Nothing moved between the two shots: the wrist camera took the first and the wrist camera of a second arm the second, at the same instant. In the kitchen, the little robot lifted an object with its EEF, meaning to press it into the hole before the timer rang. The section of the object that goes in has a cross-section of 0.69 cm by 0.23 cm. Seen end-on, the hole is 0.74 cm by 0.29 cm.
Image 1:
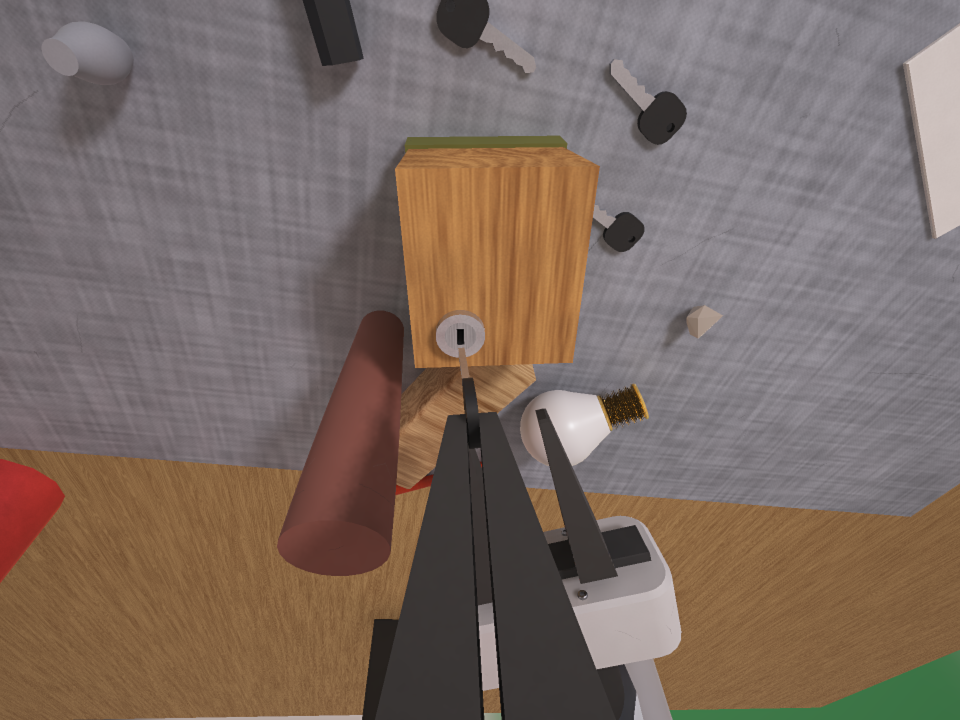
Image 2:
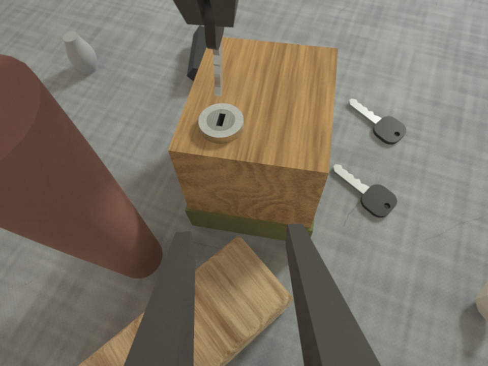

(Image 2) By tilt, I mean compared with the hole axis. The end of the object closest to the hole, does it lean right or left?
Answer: It leans left.
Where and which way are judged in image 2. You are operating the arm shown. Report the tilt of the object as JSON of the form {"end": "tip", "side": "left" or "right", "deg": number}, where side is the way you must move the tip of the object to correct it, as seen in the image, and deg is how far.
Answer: {"end": "tip", "side": "right", "deg": 3}
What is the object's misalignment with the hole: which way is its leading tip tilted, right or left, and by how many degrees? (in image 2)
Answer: Left, 3 degrees
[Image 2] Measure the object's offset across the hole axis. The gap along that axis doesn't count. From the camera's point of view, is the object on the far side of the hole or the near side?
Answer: The far side
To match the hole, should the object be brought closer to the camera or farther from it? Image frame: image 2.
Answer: Closer
